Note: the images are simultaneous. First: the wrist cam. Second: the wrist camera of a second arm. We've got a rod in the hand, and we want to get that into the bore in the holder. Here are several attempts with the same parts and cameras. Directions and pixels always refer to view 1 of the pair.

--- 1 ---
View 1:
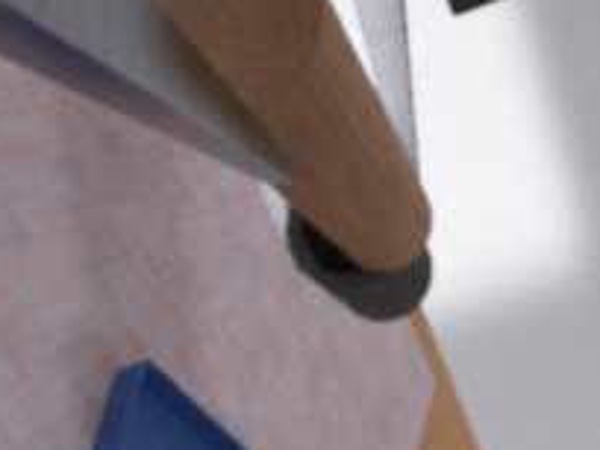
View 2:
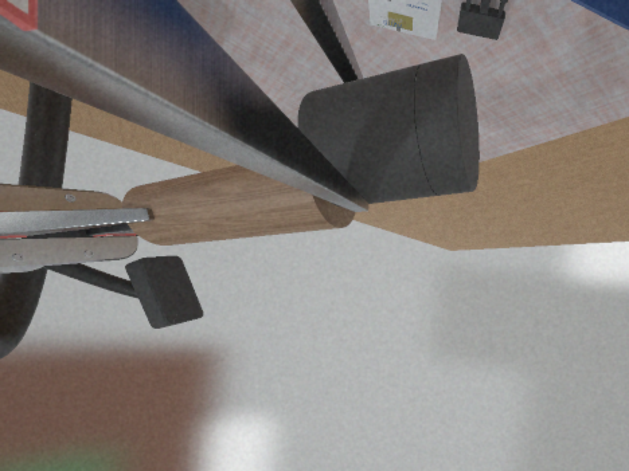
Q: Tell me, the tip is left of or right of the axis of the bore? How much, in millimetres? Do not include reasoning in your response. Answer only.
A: right, 13.7 mm
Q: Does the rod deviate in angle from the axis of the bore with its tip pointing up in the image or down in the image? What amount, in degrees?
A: up, 2.9°
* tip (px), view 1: [385, 221]
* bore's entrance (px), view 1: [346, 226]
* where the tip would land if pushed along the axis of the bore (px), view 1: [386, 223]
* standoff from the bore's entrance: 1.3 mm

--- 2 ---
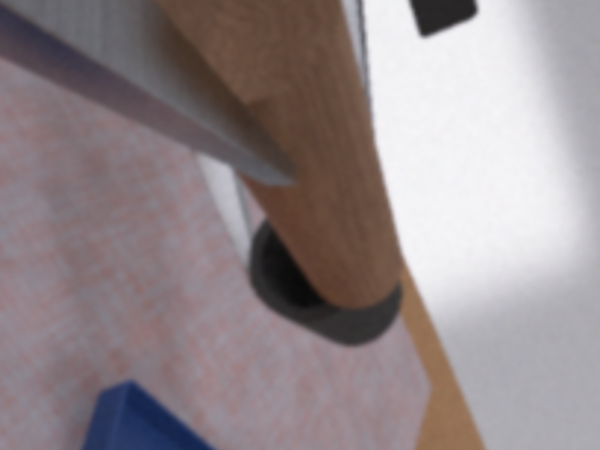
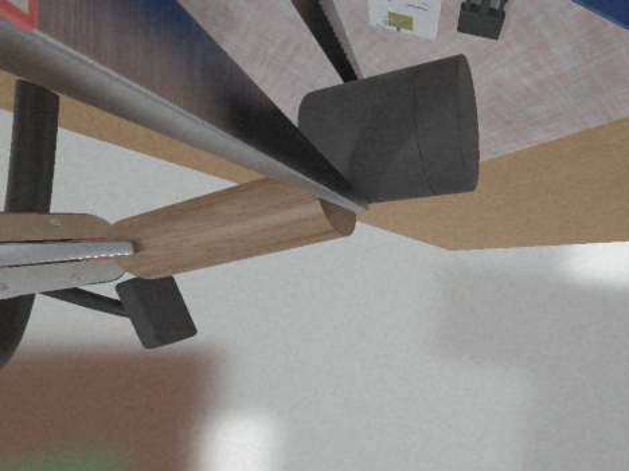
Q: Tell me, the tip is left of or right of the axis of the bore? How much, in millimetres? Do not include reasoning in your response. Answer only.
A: right, 17.5 mm
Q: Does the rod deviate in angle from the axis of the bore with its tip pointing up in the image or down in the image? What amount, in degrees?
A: down, 4.3°
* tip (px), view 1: [355, 260]
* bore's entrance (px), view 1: [306, 259]
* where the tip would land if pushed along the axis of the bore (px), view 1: [357, 262]
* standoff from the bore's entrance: 2.3 mm

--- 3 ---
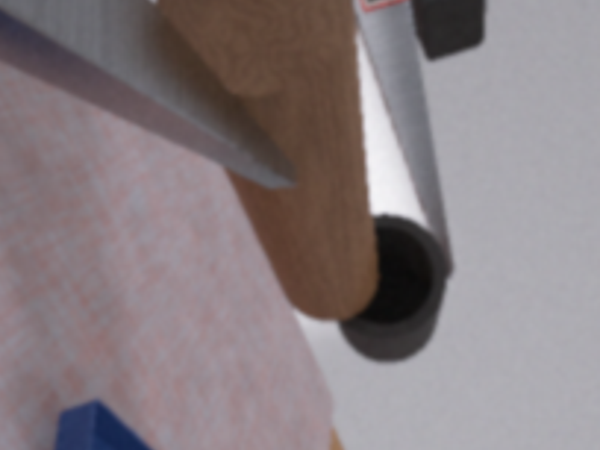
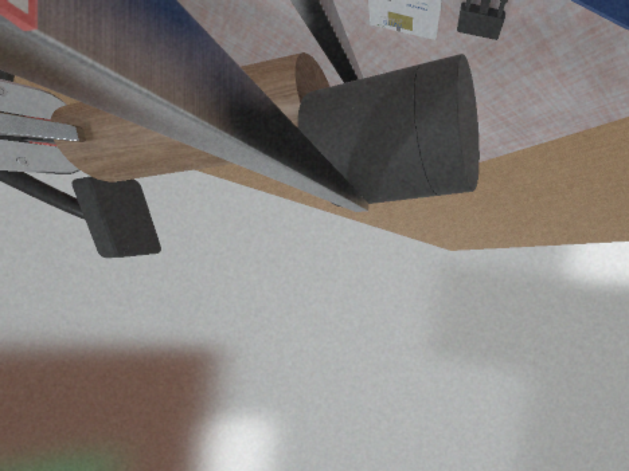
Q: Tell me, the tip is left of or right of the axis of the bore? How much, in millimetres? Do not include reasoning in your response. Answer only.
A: left, 17.9 mm
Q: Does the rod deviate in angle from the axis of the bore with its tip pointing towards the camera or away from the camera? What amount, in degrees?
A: towards, 5.8°
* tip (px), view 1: [328, 274]
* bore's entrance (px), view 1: [384, 275]
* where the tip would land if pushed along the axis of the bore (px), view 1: [329, 277]
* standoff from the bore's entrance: 2.8 mm

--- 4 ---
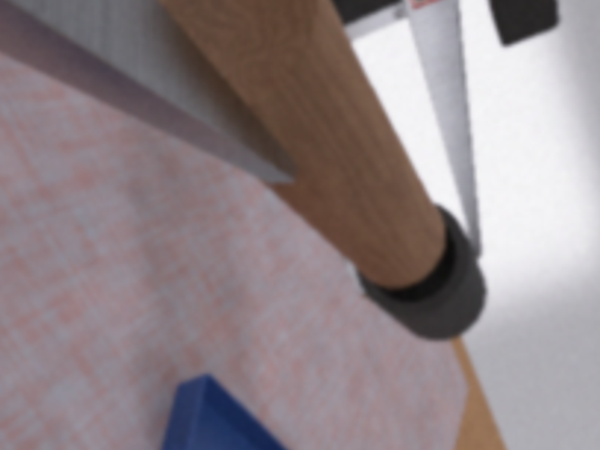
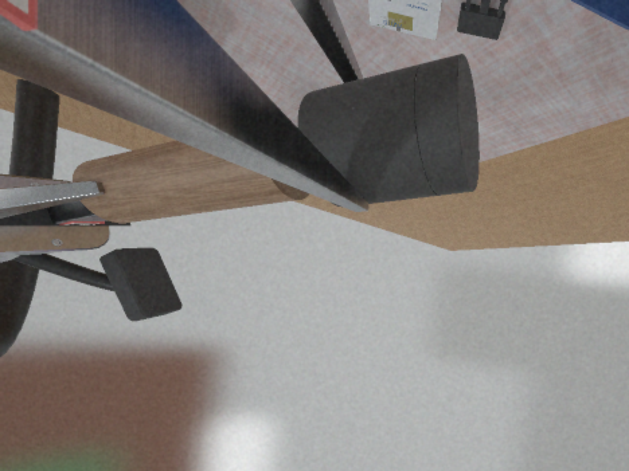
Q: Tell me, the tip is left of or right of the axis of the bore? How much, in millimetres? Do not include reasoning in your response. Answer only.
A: 0.0 mm
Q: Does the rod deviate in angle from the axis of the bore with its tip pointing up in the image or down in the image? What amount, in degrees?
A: 0.0°
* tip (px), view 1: [396, 237]
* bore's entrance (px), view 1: [410, 256]
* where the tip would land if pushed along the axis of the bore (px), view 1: [410, 256]
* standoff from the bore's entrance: 21.8 mm

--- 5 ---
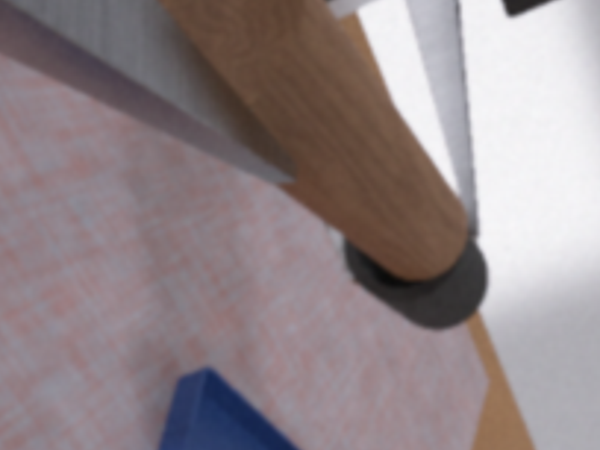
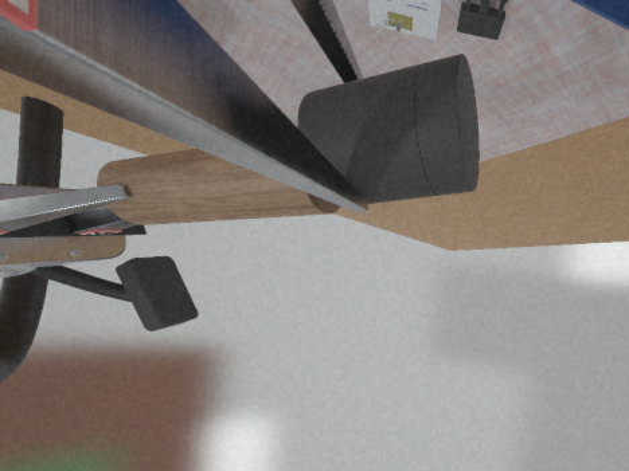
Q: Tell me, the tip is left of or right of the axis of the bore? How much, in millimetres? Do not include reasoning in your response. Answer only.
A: right, 7.5 mm
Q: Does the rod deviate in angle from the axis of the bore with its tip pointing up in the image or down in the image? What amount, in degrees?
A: up, 0.6°
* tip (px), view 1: [420, 230]
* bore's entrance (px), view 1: [402, 238]
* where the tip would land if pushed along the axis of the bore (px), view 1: [424, 235]
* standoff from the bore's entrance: 5.4 mm
